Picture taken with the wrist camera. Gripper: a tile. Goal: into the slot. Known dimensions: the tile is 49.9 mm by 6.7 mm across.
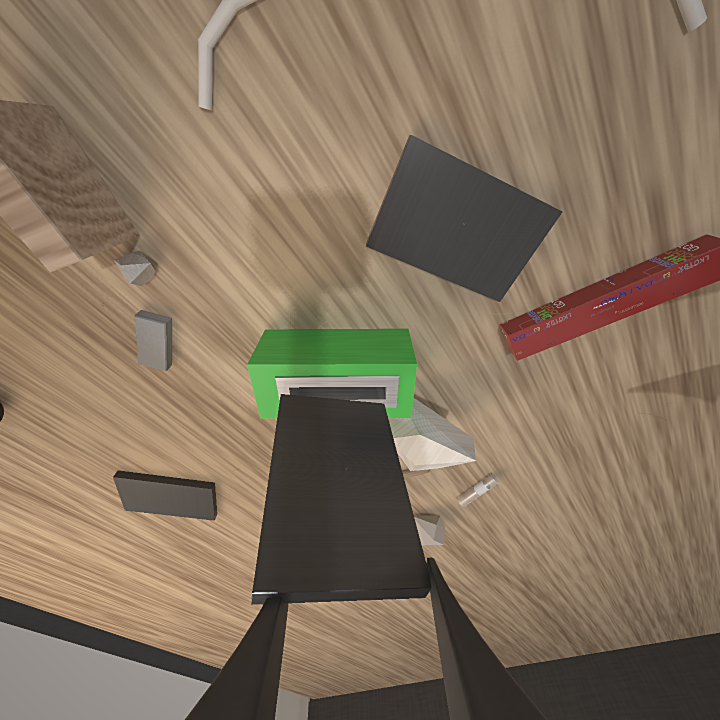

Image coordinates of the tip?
(333, 403)
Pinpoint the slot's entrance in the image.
(337, 393)
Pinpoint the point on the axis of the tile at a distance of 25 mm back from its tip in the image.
(335, 443)
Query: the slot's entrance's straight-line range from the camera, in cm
17.7 cm
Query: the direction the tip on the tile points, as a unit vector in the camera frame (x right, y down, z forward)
[-0.11, -0.55, 0.83]
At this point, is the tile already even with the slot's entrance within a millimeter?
no
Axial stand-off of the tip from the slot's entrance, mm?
17.5 mm
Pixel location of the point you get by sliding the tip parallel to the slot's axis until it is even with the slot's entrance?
(335, 381)
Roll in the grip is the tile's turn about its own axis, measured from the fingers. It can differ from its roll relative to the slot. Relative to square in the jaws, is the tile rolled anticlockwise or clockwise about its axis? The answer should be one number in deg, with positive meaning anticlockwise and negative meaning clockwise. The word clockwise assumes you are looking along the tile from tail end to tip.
-13
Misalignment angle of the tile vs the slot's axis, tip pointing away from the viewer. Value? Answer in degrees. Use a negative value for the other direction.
1
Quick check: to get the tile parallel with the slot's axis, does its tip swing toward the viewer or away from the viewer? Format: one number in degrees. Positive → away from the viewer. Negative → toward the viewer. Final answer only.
-1
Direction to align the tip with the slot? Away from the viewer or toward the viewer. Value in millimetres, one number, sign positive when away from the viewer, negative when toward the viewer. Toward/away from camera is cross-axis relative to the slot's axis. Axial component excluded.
8.1
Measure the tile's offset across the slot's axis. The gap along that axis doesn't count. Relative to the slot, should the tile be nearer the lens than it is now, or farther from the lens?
Farther
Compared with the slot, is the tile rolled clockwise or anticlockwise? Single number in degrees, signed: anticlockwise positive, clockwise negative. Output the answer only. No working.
-13
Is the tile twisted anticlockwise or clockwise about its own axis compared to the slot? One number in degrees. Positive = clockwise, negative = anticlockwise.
13
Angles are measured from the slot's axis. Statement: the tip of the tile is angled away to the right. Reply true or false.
false
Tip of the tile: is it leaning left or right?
Left.
